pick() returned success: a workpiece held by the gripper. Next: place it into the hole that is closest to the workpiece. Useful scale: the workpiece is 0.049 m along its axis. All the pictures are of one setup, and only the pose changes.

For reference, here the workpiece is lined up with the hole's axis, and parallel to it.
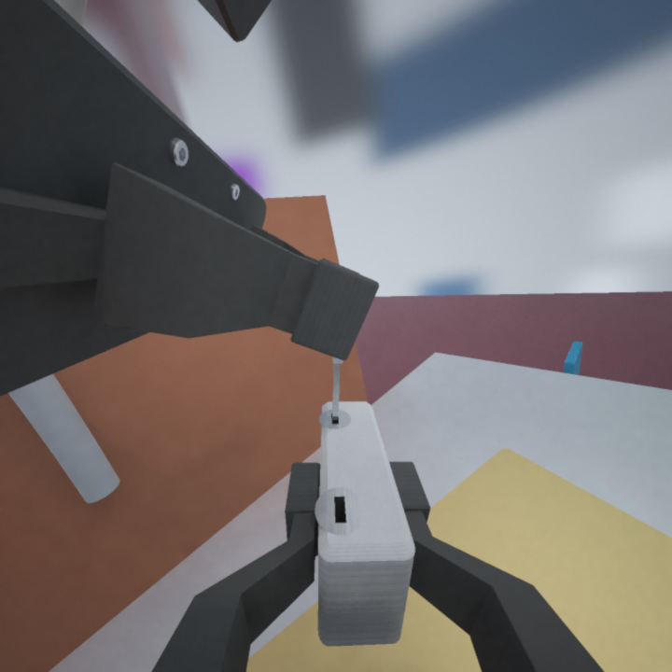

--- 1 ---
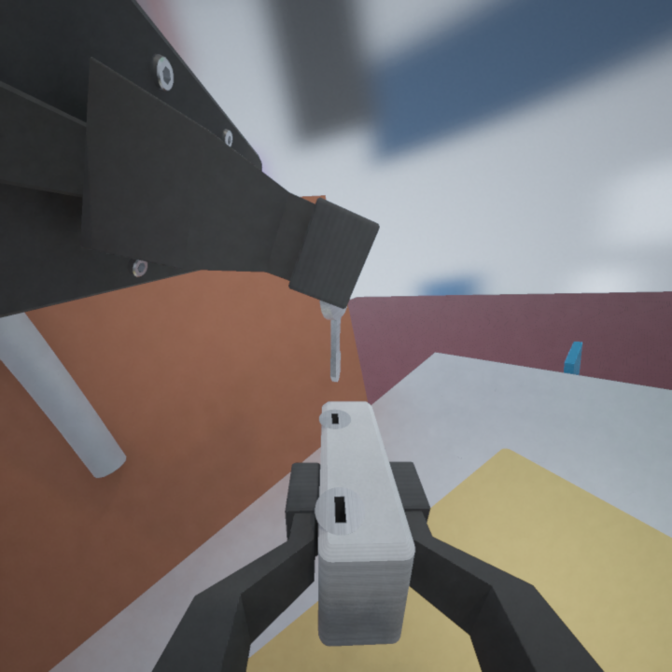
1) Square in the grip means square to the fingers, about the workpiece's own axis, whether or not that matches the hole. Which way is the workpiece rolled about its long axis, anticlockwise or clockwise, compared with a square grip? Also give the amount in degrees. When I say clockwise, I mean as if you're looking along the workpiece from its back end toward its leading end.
clockwise, 18.7 deg
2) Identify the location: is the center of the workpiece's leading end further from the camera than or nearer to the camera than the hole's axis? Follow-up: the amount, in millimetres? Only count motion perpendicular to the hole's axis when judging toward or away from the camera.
further, 3 mm
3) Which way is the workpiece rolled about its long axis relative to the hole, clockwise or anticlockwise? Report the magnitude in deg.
clockwise, 18.8 deg
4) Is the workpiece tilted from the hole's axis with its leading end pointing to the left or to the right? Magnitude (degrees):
right, 0.4 deg
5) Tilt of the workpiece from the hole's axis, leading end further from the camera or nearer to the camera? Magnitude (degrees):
further, 2.3 deg
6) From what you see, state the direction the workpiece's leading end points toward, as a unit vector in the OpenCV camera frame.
[-0.02, 0.94, 0.34]

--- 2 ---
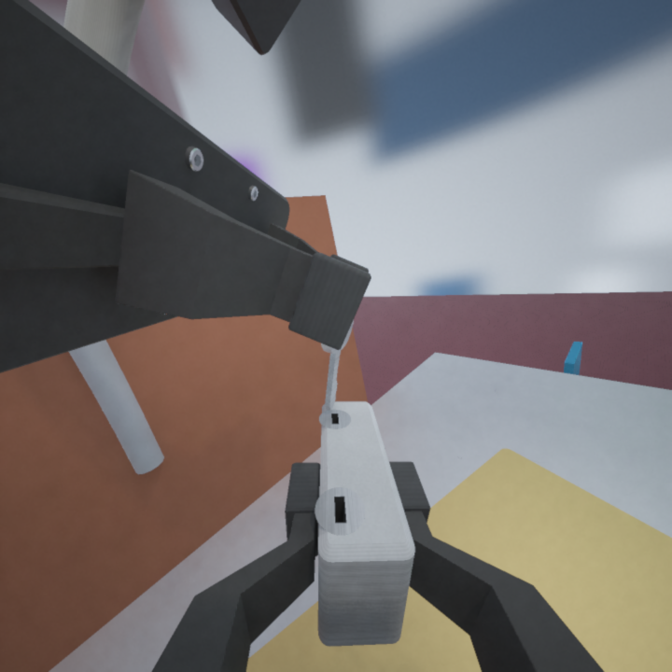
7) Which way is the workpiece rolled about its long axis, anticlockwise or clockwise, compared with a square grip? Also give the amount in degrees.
clockwise, 15.0 deg
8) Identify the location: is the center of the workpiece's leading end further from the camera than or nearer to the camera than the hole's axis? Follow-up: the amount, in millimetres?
further, 3 mm
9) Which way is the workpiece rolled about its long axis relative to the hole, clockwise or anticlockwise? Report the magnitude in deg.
clockwise, 23.1 deg
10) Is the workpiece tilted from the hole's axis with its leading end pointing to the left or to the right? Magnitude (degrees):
left, 4.9 deg
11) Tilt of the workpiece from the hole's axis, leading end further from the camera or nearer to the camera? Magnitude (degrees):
nearer, 0.2 deg
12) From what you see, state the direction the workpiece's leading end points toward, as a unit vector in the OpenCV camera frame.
[-0.11, 0.95, 0.29]

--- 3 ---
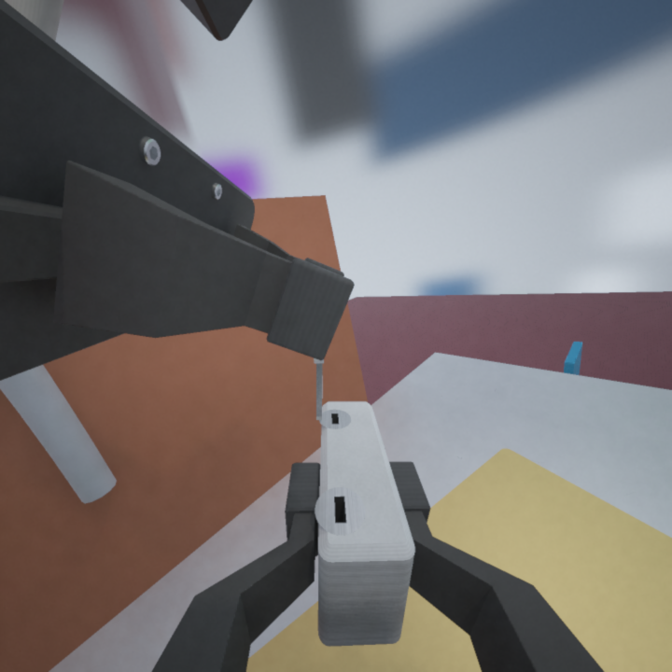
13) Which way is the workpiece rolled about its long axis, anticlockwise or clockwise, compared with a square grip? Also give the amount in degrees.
0.0 deg
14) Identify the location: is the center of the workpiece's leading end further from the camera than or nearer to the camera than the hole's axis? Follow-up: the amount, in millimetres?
0 mm
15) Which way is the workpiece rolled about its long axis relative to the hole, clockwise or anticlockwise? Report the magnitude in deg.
0.0 deg
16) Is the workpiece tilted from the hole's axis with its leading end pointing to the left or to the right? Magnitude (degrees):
0.0 deg
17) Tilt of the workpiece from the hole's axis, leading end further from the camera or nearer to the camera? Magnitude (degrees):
0.0 deg
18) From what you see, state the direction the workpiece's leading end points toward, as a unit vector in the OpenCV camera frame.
[-0.02, 0.95, 0.30]

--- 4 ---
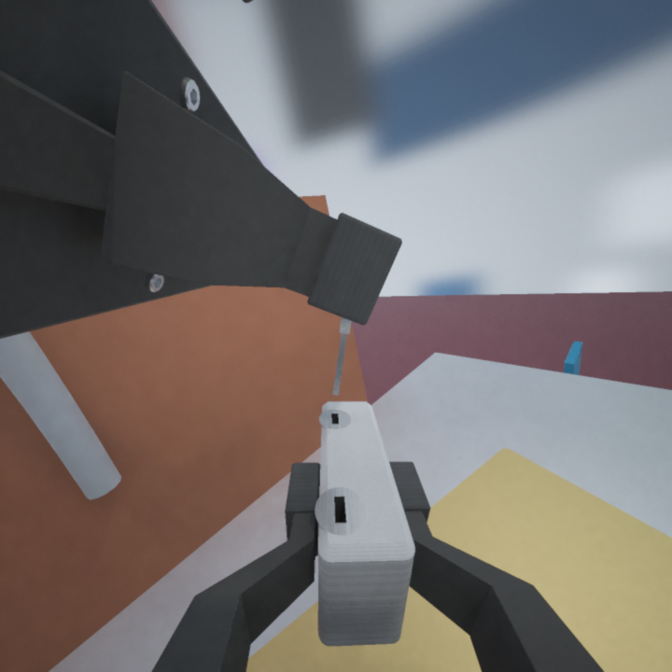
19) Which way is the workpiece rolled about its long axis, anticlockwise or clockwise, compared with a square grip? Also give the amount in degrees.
clockwise, 6.6 deg
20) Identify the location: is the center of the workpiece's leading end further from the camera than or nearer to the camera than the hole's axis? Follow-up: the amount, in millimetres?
0 mm
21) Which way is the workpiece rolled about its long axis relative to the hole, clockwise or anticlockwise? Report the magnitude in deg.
clockwise, 6.6 deg
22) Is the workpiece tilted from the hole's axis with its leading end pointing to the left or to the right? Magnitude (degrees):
left, 6.0 deg
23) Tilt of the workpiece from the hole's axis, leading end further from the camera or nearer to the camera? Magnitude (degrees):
further, 1.1 deg
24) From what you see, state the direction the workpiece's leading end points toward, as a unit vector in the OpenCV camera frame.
[-0.13, 0.94, 0.32]

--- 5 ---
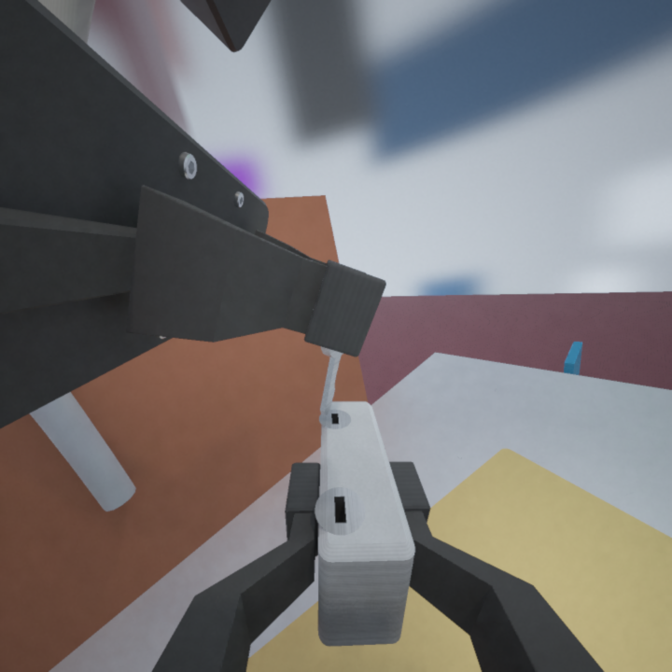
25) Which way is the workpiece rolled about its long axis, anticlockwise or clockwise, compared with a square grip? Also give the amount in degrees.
clockwise, 27.0 deg
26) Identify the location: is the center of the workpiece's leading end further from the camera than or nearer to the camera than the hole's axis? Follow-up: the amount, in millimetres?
further, 1 mm
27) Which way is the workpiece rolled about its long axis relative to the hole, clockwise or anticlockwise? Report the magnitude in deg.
clockwise, 26.9 deg
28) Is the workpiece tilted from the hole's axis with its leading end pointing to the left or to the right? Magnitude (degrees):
left, 9.3 deg
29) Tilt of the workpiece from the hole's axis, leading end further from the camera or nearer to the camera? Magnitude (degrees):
nearer, 1.2 deg
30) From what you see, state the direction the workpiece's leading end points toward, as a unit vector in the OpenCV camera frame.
[-0.18, 0.95, 0.27]
